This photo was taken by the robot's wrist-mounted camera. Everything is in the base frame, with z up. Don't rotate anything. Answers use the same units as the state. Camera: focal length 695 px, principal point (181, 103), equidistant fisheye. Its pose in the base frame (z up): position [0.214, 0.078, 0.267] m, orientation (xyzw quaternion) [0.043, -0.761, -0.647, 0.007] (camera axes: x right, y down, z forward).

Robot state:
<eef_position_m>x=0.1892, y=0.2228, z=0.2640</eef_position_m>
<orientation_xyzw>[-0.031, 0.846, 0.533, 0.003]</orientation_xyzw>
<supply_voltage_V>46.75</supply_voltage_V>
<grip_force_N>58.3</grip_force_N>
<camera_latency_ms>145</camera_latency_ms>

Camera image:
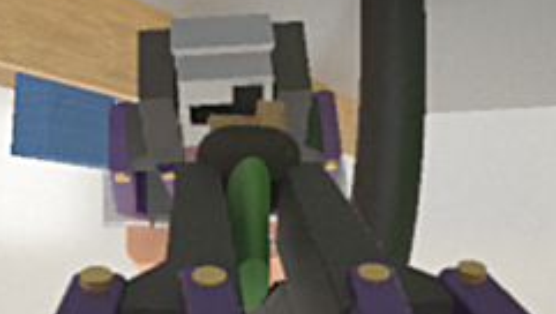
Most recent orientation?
[-0.031, 0.846, 0.533, 0.003]
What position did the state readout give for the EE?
x=0.1892, y=0.2228, z=0.2640
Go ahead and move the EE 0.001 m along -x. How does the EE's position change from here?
x=-0.0010, y=0.0000, z=0.0000
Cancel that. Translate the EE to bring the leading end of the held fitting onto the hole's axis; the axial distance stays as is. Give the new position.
x=0.1916, y=0.2289, z=0.2686
